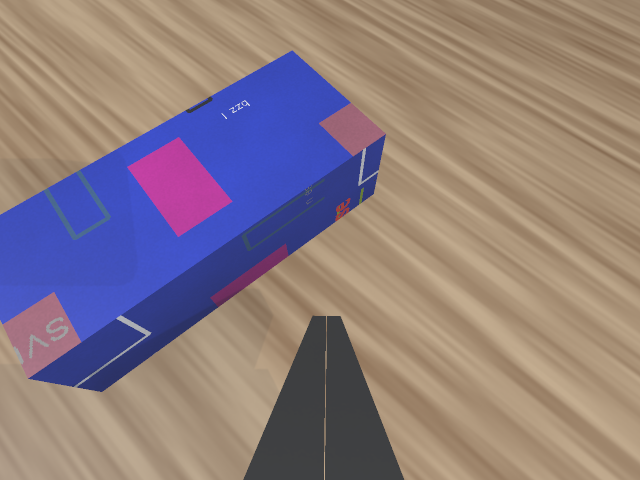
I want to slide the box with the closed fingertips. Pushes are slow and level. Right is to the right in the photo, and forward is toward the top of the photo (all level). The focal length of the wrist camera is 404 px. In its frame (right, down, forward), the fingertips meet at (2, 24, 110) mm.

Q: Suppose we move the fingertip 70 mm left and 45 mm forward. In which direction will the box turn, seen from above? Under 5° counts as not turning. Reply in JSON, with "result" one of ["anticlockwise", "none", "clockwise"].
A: {"result": "clockwise"}

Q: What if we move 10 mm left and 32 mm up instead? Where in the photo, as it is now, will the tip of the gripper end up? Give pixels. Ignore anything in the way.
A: (275, 290)

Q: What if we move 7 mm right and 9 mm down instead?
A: (351, 334)

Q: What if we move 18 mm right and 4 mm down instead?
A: (389, 330)

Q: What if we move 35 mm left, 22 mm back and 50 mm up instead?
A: (69, 402)
